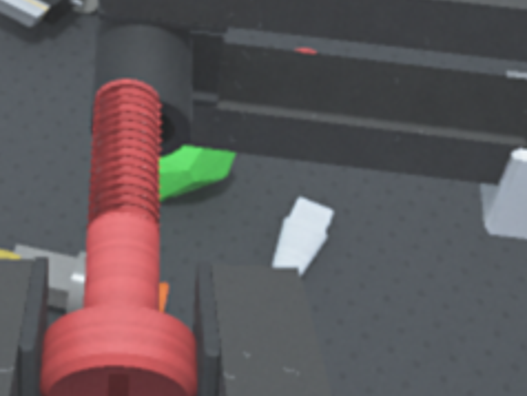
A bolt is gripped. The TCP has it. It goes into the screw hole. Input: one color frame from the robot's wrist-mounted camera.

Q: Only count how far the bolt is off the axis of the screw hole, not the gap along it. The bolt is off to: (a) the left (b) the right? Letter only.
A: a

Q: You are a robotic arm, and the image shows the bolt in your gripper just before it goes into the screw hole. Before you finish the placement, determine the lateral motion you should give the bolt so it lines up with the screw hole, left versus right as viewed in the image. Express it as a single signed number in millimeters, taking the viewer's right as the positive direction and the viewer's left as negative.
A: +2 mm

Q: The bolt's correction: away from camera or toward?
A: Away from the camera.

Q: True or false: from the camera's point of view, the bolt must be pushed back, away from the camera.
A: True
